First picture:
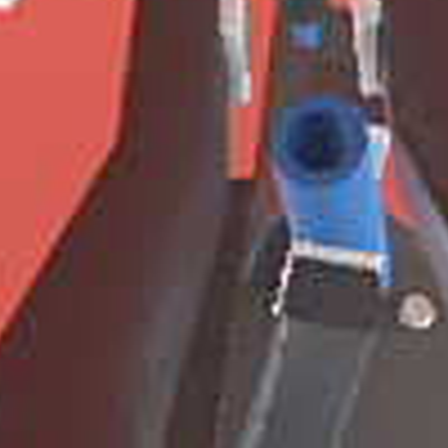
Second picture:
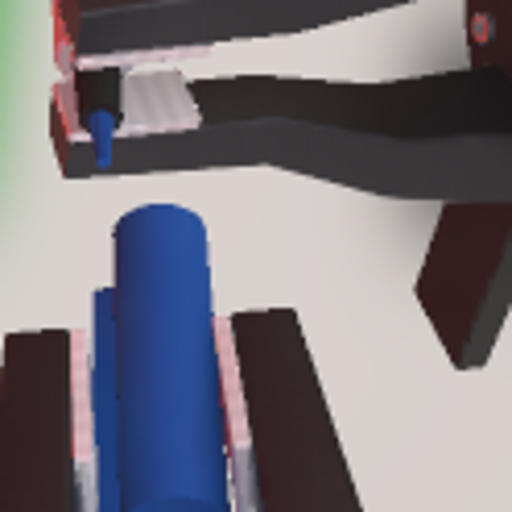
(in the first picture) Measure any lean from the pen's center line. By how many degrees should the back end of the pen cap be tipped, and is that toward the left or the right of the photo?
2°, toward the left.

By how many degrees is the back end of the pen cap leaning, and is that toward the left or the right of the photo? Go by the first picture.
2°, toward the right.

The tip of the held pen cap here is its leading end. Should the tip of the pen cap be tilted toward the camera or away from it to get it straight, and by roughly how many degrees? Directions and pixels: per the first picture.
Away from the camera, 2°

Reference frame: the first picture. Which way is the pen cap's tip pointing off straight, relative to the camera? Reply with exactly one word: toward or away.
toward

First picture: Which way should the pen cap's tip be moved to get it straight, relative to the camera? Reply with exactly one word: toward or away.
away

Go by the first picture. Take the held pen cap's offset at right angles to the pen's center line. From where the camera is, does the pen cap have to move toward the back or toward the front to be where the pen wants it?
back

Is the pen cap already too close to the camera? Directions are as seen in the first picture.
Yes
